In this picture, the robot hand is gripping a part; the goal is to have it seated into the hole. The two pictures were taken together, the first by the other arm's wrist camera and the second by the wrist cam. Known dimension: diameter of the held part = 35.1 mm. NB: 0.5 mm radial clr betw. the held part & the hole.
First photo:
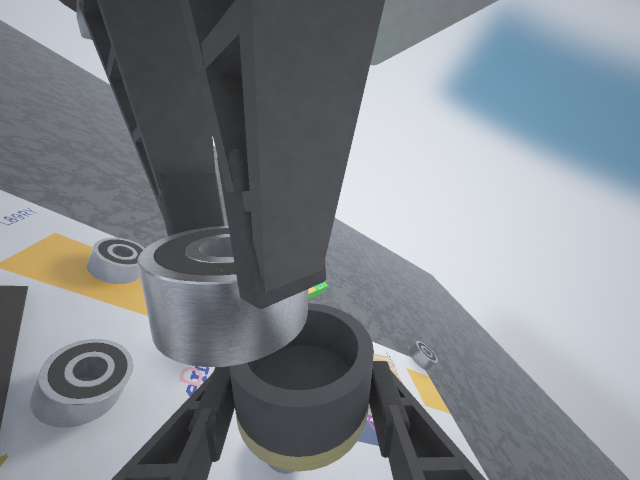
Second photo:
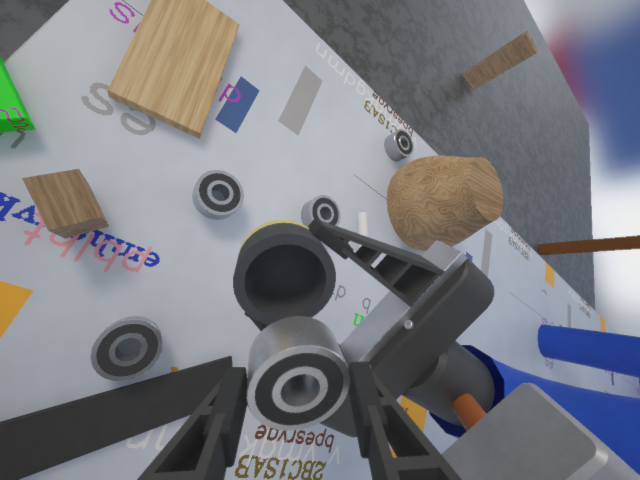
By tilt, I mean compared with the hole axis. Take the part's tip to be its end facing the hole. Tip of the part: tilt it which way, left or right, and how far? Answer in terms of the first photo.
2° to the right

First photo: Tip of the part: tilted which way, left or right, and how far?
2° to the left

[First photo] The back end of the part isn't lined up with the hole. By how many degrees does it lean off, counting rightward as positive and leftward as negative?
+2°

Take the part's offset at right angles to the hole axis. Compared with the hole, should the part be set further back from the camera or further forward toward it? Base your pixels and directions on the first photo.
Further back

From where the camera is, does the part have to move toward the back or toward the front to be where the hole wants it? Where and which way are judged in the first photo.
back

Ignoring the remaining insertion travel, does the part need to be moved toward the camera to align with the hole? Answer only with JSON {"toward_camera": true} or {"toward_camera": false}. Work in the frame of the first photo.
{"toward_camera": false}

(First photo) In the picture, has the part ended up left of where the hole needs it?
Yes
